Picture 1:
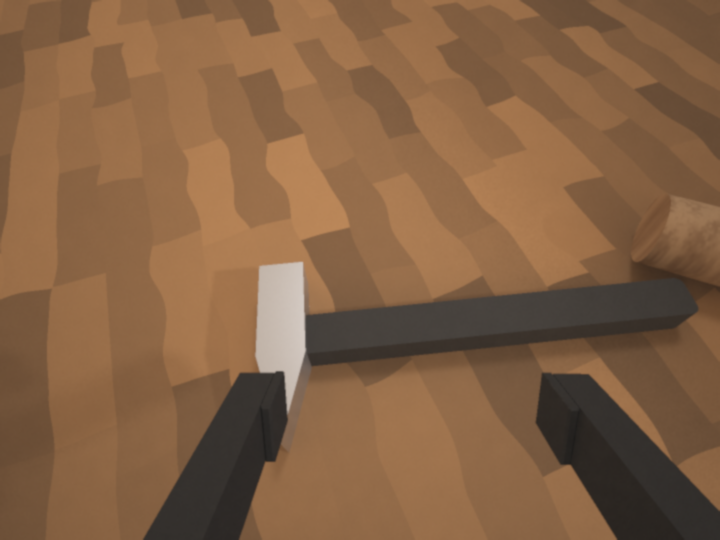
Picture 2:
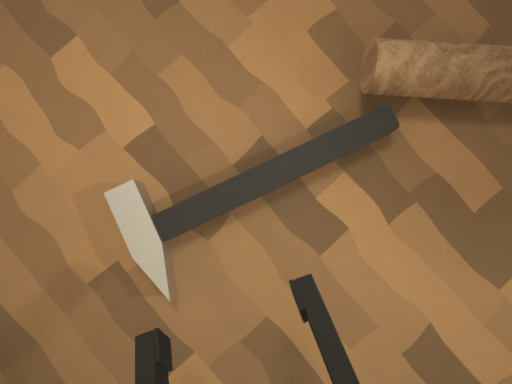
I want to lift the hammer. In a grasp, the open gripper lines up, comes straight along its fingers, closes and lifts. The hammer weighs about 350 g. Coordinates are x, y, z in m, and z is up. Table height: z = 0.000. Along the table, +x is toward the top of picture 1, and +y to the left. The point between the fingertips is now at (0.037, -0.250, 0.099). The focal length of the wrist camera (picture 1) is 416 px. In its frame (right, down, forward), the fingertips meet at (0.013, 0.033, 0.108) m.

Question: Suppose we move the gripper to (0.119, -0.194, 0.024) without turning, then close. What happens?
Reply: It's held firmly, and lifts cleanly.

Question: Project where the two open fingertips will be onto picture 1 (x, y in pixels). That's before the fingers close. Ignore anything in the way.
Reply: (220, 282) and (344, 282)

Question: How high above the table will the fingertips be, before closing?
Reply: 0.024 m

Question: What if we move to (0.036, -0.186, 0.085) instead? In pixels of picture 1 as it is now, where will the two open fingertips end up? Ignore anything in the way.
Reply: (76, 416) and (298, 417)

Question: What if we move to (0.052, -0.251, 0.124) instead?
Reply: (280, 300) and (563, 300)

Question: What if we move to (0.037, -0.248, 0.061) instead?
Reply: (301, 429) and (495, 431)

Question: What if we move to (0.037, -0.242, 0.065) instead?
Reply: (282, 427) and (480, 428)

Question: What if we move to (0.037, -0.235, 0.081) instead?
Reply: (248, 414) and (467, 415)

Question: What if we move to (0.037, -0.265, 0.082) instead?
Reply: (348, 412) and (571, 414)

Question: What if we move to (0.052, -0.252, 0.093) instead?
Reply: (302, 352) and (526, 353)

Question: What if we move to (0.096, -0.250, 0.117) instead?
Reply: (295, 184) and (510, 182)
